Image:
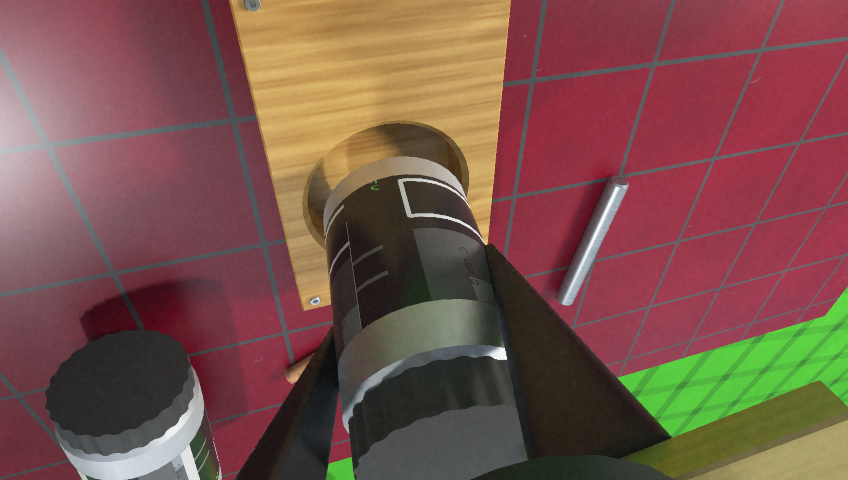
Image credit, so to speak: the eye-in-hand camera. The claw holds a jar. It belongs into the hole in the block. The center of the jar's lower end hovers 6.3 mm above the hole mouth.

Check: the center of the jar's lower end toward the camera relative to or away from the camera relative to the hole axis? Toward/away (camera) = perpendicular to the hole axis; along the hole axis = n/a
Away
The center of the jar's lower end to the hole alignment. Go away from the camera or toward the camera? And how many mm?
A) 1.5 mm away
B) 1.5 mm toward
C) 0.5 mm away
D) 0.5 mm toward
B
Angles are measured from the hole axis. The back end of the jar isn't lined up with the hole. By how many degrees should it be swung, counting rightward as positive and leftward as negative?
+7°
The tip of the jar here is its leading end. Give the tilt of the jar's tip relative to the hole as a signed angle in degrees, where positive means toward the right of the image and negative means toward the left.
+7°
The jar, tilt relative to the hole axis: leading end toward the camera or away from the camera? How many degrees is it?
Toward, 1 deg
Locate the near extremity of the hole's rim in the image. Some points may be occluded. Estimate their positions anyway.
(359, 135)
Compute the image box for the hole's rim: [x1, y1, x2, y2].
[308, 126, 463, 259]
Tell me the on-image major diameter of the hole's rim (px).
161 px
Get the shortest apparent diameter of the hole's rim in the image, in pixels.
126 px
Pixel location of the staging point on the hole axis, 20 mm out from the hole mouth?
(405, 233)
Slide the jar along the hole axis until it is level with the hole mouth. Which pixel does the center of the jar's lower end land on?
(390, 201)
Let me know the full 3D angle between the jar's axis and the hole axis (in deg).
7 deg
